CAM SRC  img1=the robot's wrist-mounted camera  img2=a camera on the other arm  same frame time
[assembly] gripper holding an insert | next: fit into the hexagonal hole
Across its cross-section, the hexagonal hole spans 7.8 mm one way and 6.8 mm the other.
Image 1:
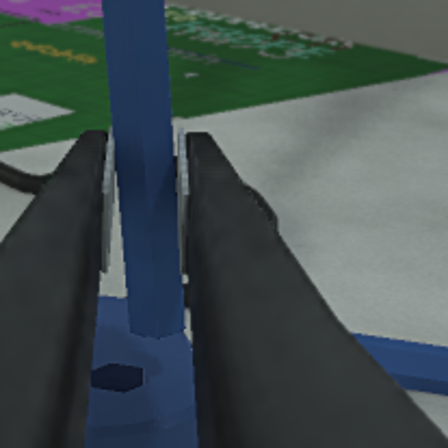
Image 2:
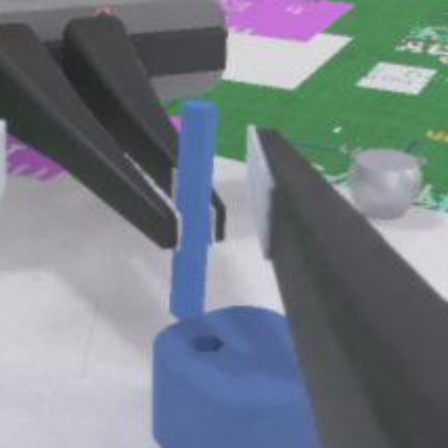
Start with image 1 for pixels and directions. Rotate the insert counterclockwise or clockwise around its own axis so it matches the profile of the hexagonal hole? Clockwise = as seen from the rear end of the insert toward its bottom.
counterclockwise
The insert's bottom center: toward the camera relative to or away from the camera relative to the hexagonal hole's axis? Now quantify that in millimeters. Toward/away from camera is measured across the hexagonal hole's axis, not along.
toward, 0.8 mm
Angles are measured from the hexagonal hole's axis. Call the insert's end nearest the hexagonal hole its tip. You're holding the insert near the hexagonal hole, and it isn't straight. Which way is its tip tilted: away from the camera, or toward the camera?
away
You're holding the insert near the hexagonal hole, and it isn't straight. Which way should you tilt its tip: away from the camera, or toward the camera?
toward
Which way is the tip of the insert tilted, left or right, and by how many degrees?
Right, 5 degrees
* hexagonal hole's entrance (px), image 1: (117, 377)
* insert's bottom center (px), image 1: (157, 325)
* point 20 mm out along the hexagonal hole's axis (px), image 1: (120, 215)
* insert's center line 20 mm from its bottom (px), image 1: (145, 166)
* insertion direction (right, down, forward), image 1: [-0.03, 0.95, 0.30]
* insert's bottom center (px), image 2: (186, 315)
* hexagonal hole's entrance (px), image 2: (206, 343)
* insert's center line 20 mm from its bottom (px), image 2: (191, 223)
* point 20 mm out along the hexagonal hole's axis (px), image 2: (209, 258)
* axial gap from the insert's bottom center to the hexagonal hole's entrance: 7.0 mm
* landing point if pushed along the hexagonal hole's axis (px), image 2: (185, 345)
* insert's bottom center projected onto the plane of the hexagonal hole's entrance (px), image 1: (156, 381)
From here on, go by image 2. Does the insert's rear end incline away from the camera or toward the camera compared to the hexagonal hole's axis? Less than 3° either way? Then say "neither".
away
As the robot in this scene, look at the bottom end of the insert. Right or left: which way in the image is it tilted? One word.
left
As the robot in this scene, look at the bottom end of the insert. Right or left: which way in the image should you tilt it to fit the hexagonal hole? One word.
right
